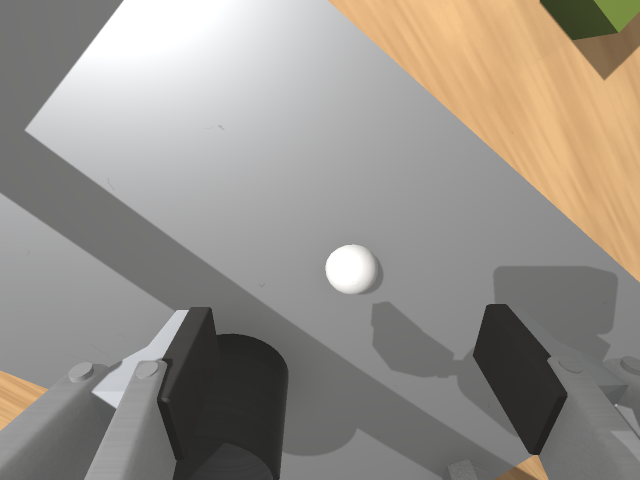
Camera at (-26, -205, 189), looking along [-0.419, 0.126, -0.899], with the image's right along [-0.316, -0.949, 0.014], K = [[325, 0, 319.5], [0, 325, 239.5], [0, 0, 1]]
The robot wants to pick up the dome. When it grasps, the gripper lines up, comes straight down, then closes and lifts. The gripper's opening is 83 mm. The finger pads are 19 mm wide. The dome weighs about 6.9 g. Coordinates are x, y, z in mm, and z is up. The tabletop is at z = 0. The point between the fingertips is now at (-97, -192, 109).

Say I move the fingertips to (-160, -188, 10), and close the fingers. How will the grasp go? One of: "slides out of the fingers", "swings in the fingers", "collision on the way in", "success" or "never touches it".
slides out of the fingers
